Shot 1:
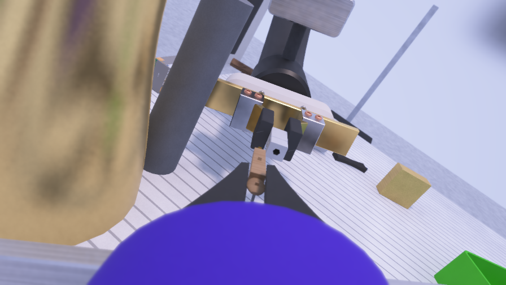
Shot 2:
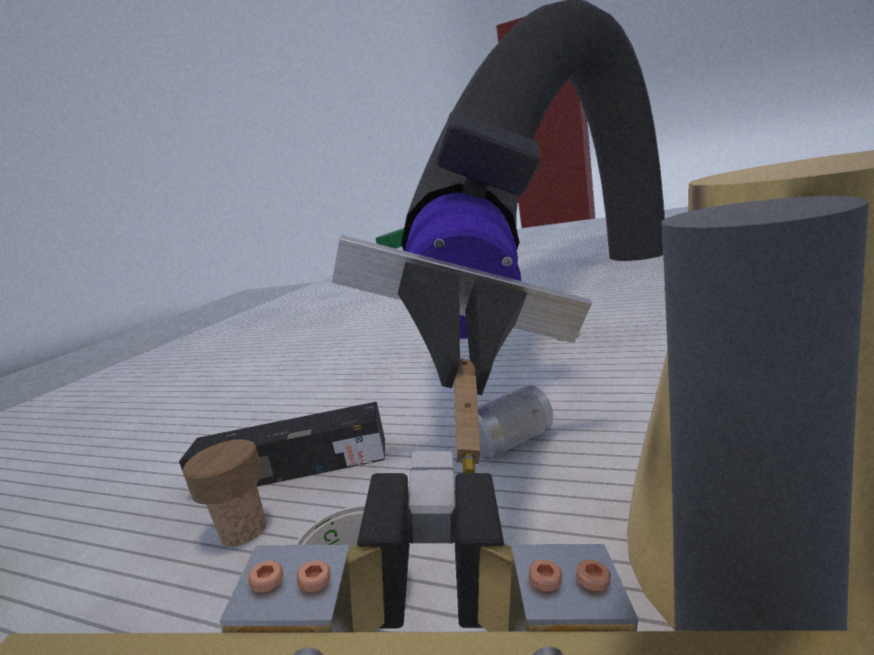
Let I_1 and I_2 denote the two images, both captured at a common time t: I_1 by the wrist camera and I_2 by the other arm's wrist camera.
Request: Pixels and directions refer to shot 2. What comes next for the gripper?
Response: Tilt the gripped insert's tail end 2° left and 10° away from the camera, pivoting on its leading end. Turn it 5° clockwise, as seen from its tail end. Move the gripped insert 9.9 mm left and 2.3 mm toward the camera. Then slide it straight in.
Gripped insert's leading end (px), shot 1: [259, 149]
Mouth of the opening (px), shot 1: [276, 152]
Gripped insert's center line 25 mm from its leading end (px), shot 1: [258, 163]
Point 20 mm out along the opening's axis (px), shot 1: [275, 169]
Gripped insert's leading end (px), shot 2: [468, 473]
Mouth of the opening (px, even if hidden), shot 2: [432, 468]
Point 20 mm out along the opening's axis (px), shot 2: [432, 431]
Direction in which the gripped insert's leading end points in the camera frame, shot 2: [-0.03, 0.45, -0.89]
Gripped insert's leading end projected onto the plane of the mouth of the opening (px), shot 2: [469, 473]
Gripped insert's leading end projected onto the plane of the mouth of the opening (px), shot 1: [259, 149]
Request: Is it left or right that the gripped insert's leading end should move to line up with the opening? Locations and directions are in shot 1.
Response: Right
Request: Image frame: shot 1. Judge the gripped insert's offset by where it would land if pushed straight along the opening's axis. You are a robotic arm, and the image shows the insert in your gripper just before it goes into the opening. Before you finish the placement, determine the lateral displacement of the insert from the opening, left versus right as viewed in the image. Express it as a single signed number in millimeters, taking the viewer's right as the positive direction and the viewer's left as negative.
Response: -10.1 mm
